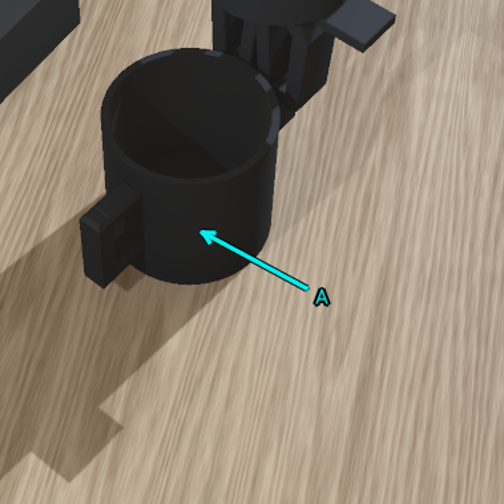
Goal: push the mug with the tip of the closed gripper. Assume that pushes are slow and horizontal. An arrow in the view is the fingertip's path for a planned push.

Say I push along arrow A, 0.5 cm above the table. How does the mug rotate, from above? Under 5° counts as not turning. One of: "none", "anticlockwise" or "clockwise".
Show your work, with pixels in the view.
The push goes from (306, 288) to (202, 232).
In the view, it goes mostly left.
The center of mass is at (181, 183). Projected to the push's height, it's at (181, 216).
The push's line passes through the center of mass.
Pushing left, through the center of mass, slides it with almost no turn.
Answer: none
